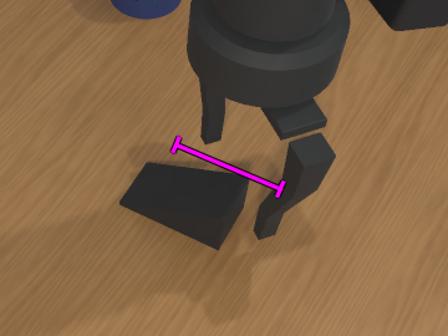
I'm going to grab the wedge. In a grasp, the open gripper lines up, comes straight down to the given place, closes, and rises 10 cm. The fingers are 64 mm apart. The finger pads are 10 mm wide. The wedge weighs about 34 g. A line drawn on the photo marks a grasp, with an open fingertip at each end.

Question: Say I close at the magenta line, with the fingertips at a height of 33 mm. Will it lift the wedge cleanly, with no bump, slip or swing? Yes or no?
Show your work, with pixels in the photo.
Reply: Open fingertips: (176, 144) and (280, 189)
Way in: clear.
Between the pads: nothing. They close 3 mm short of it.
Answer: No
